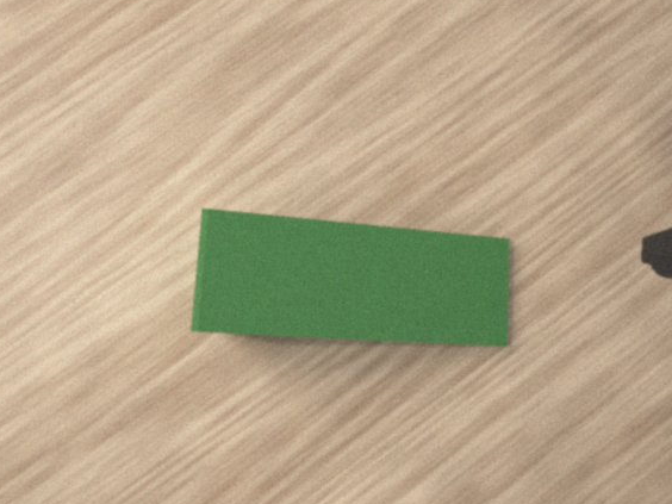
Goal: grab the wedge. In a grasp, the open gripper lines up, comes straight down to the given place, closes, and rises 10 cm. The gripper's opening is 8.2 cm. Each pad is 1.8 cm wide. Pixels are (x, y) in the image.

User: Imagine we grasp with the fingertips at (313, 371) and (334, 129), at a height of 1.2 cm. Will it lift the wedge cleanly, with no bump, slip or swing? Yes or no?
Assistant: Yes
